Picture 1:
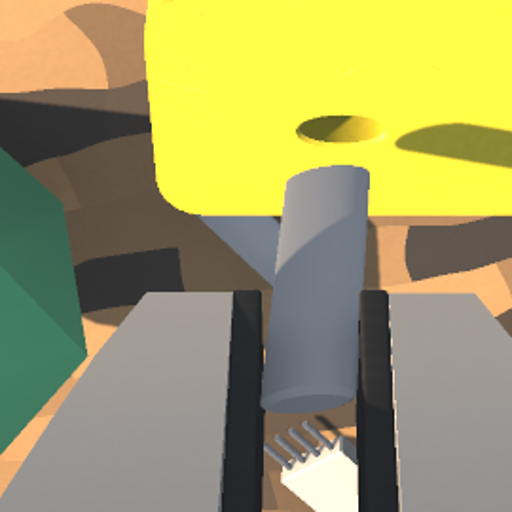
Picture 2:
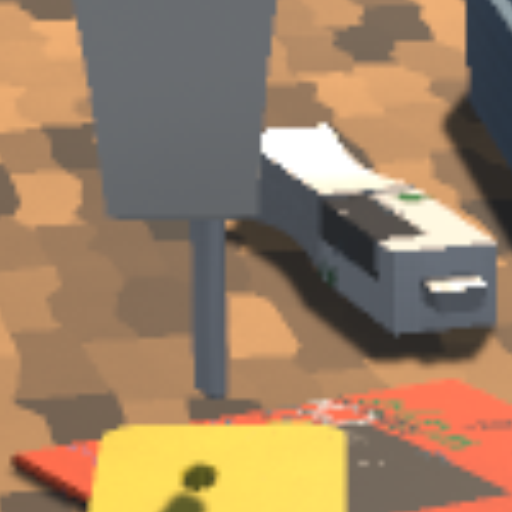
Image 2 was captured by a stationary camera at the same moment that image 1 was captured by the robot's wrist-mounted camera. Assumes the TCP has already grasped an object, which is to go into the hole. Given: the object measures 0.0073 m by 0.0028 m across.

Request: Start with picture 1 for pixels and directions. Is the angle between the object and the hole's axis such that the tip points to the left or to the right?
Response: Right

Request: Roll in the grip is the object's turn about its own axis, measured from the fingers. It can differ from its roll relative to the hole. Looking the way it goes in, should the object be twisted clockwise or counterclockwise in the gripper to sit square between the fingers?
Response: It should be twisted clockwise in the gripper.

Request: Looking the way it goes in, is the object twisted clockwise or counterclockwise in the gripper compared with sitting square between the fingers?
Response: It's twisted counterclockwise in the gripper.

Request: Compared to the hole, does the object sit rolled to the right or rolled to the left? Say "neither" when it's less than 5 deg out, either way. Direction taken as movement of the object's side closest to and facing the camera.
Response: Left

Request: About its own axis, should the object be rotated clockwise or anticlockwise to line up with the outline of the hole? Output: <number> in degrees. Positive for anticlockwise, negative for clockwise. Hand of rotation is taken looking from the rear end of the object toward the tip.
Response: -14

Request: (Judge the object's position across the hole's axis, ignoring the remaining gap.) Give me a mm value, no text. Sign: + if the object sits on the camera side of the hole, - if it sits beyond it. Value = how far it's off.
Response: 1.3

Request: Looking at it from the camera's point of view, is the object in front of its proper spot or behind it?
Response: front
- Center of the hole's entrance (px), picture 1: (342, 131)
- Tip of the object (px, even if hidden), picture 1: (328, 175)
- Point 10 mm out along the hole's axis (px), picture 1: (343, 204)
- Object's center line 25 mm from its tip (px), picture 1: (308, 392)
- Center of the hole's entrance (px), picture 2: (198, 477)
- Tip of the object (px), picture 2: (211, 392)
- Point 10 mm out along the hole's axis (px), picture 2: (196, 373)
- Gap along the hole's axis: 7.8 mm
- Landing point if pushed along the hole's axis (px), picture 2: (213, 472)
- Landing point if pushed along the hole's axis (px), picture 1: (327, 119)

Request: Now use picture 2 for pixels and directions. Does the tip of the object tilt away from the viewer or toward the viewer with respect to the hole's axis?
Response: Toward

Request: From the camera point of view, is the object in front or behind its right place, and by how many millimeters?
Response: Behind, 1.2 mm
